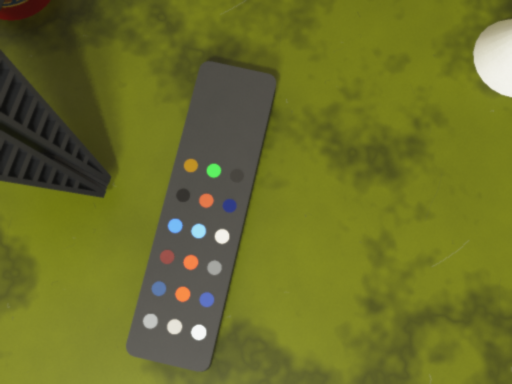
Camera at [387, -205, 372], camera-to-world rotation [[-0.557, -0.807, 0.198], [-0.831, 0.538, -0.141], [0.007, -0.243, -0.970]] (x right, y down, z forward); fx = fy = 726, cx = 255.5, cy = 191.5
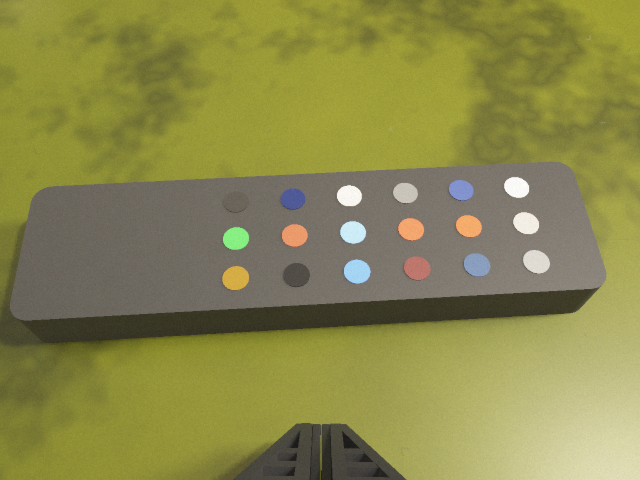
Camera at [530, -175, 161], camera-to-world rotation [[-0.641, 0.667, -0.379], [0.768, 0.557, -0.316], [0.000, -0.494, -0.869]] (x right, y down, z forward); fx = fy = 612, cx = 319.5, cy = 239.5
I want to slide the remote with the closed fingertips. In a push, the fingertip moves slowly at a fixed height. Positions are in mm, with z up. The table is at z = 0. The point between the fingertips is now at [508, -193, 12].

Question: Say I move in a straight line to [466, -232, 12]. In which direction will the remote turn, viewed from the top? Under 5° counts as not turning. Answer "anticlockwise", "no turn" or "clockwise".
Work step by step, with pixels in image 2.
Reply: The push goes from [321, 450] to [309, 237].
In image 2, it goes mostly up.
The center of mass is at [309, 249]. Projected to the push's height, it's at [309, 243].
The push's line passes through the center of mass.
Pushing up, through the center of mass, slides it with almost no turn.
Answer: no turn
